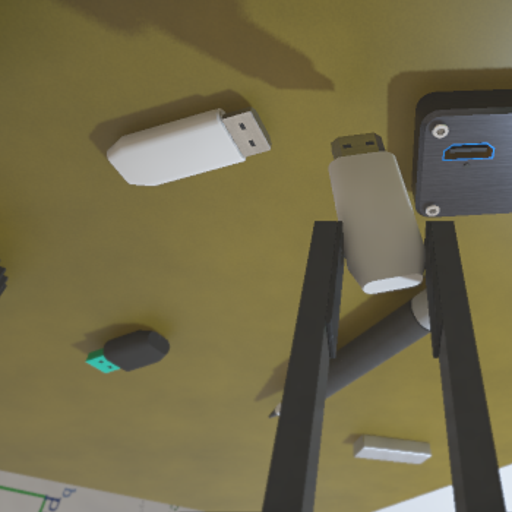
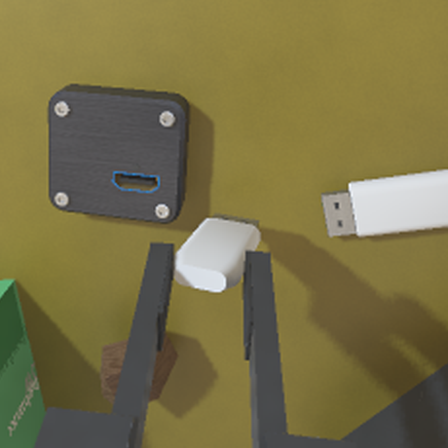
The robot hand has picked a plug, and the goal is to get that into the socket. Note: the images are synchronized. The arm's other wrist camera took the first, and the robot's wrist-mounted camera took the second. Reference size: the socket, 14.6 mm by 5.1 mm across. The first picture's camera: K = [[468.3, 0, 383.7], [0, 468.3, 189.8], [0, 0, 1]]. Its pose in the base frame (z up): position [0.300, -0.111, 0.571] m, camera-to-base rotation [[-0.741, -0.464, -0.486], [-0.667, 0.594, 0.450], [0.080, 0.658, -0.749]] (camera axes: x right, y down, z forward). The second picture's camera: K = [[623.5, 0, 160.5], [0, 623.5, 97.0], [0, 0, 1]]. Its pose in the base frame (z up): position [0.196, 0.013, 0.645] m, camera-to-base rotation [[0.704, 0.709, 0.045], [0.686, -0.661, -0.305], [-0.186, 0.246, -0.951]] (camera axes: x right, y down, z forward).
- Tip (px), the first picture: (355, 140)
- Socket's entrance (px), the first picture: (468, 151)
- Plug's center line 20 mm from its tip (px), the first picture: (370, 194)
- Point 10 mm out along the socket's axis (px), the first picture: (476, 172)
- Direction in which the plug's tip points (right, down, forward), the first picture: [-0.21, -0.74, 0.64]
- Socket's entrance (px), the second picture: (135, 182)
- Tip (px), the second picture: (236, 223)
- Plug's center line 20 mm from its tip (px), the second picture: (222, 244)
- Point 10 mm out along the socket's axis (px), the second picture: (128, 194)
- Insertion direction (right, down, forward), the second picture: [0.19, -0.25, 0.95]
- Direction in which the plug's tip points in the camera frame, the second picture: [0.31, -0.10, 0.94]
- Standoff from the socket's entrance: 0.0034 m
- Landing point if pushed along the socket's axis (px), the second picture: (237, 218)
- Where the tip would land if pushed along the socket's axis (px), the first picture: (355, 133)

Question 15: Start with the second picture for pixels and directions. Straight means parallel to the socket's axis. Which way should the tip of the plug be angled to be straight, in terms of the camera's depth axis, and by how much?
Toward the camera, 5°

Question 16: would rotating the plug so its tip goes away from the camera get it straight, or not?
no

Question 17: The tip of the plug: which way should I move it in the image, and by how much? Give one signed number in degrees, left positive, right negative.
10°

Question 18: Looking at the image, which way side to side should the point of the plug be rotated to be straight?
Left

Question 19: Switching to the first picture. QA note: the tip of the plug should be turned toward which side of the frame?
Right

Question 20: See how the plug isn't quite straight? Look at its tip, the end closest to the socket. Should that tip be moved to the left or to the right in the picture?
Right
